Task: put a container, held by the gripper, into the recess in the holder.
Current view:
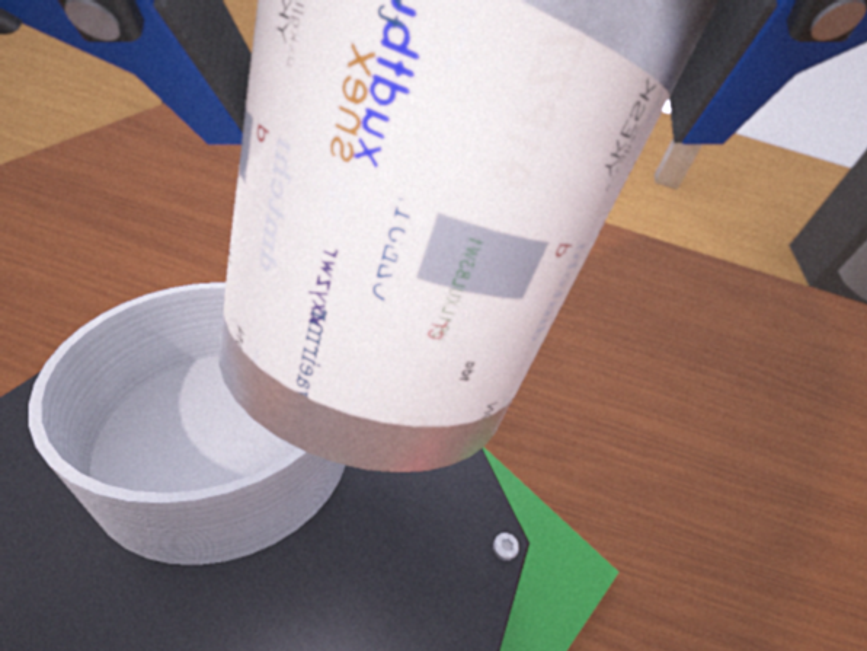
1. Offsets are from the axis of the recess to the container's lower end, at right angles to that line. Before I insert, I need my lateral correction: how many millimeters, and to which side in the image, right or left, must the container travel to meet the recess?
34.6 mm, left
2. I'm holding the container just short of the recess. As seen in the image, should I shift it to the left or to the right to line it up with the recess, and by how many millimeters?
To the left, 34.6 mm
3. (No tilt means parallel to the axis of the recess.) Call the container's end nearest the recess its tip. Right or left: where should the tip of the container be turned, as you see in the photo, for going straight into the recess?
right
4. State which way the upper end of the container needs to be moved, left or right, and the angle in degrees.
Left, 14 degrees
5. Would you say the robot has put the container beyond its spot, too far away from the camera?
No
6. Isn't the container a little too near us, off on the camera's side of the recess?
Yes
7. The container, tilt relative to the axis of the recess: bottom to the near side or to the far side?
Near side
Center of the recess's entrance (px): (208, 370)
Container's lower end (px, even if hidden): (371, 372)
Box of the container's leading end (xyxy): [230, 305, 489, 469]
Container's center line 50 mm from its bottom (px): (445, 138)
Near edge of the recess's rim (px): (206, 488)
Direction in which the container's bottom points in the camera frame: [-0.35, 0.81, 0.47]
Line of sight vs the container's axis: 55°
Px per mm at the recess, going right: 4.7
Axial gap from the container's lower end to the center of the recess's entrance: 15.1 mm
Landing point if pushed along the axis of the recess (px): (368, 413)
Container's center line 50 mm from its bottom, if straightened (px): (389, 144)
